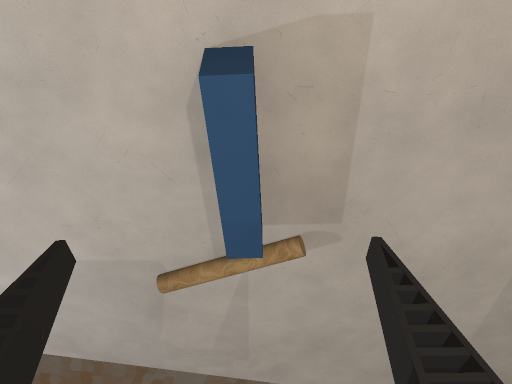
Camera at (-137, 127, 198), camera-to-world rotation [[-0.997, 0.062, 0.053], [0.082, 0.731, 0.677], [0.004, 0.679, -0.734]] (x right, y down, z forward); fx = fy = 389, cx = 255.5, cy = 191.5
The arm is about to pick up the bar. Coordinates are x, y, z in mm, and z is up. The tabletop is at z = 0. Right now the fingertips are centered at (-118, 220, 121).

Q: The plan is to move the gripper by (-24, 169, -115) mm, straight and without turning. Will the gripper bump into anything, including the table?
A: Yes.

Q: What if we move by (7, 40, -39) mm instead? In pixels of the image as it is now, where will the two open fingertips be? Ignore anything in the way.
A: (120, 239) and (323, 237)
